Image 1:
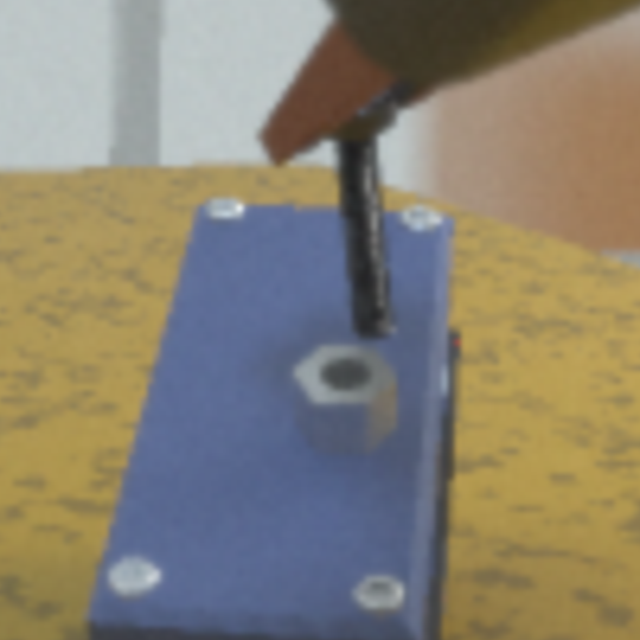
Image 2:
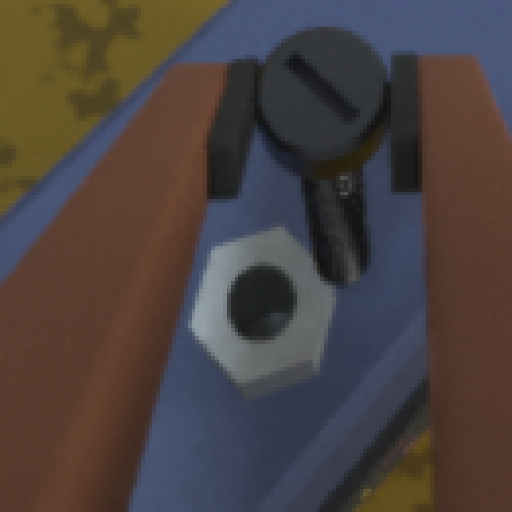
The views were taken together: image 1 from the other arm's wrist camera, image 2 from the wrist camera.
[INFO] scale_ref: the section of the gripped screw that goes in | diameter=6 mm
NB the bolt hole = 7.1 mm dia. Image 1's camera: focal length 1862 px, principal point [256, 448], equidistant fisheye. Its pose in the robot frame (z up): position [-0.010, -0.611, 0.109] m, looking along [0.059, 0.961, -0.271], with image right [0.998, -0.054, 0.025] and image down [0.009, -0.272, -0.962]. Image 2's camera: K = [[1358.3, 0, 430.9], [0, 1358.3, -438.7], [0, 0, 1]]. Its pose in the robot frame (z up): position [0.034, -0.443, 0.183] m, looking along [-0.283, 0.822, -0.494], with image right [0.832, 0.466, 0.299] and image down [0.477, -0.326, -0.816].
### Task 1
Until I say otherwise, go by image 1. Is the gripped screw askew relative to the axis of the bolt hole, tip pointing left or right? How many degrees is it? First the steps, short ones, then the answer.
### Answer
Tip at [373, 330]
30 mm back along its center line: [355, 138]
If it were straight, that would be at [374, 147]
The difference has a component of 19.9 px left
At about 7.61 px/mm, that's 19.9 / 7.61 = 2.6 mm
Its rear end leans asin(2.6 / 30) = 5° that way, so its tip points right
So: Right, 5°

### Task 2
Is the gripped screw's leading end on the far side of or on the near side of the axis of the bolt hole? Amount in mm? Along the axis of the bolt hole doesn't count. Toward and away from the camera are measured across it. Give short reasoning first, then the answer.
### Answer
Image 1: tip at [373, 330], bolt hole at [345, 374]
Image 2: tip at [342, 256], bolt hole at [261, 302]
Let g be the gap along the axis, d the offset away from image 1's camera, and s the offset to the right in image 1
s ≈ 3.9 mm
In image 1 it looks 6.2 mm out along the axis: 0.79 g + 0.62 d - 0.01 s = 6.2
In image 2 it looks 8.9 mm across the axis (right is positive): 0.9 d + 0.44 s = 8.9
Solving: g = 1.6 mm, d = 8.0 mm
So: Far side, 8.0 mm

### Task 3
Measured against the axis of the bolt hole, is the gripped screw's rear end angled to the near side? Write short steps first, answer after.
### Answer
Tip at [373, 330]
30 mm back along its center line: [355, 138]
If it were straight, that would be at [374, 147]
The difference has a component of 9.9 px to the far side
At about 3.92 px/mm, that's 9.9 / 3.92 = 2.5 mm
Its rear end leans asin(2.5 / 30) = 5° that way, so its tip points to the near side
So: No
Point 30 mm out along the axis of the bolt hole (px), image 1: [344, 190]
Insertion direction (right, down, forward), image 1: [0.03, 0.76, 0.65]
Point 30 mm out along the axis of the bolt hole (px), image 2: [232, 222]
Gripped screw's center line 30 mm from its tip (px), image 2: [325, 125]
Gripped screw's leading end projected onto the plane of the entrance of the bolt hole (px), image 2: [342, 260]
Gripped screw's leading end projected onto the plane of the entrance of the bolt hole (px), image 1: [373, 339]
